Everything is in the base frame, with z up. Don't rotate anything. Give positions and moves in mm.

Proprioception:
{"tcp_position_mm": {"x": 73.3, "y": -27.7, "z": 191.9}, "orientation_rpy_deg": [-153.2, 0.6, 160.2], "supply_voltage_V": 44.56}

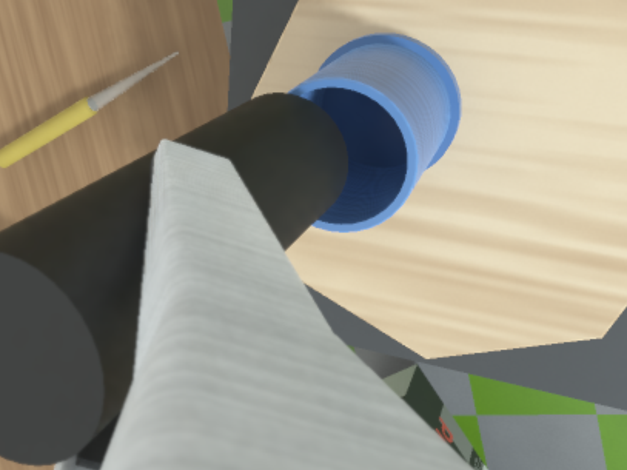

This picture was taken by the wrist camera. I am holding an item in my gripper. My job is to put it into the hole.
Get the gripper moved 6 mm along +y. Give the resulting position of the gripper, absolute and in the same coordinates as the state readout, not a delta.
{"x": 73.3, "y": -21.7, "z": 191.9}
